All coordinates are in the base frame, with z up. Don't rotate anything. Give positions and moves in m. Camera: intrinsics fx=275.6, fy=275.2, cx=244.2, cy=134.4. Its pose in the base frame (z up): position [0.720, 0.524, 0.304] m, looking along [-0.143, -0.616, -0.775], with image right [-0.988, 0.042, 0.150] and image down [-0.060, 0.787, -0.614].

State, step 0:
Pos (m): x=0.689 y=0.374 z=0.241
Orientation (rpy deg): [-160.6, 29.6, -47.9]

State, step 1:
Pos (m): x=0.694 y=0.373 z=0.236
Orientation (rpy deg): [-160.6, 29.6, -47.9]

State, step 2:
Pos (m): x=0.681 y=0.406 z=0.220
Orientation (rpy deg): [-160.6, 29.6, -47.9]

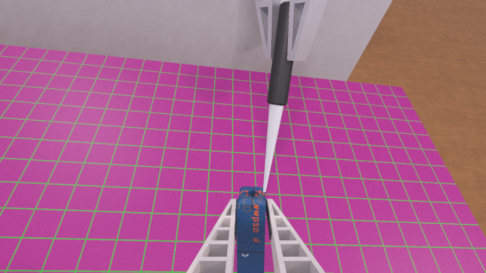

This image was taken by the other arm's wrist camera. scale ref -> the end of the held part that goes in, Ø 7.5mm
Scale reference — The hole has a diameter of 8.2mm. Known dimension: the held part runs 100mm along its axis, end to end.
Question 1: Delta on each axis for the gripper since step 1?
x=-0.013 y=0.033 z=-0.016

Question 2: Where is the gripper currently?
x=0.681 y=0.406 z=0.220

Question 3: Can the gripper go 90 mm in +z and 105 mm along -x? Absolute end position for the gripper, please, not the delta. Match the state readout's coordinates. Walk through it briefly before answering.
Now at x=0.681 y=0.406 z=0.220
Move by x=-0.105 y=0.000 z=0.090
x: 0.681 - 0.105 = 0.576
y: 0.406 + 0.000 = 0.406
z: 0.220 + 0.090 = 0.310
=> x=0.576 y=0.406 z=0.310
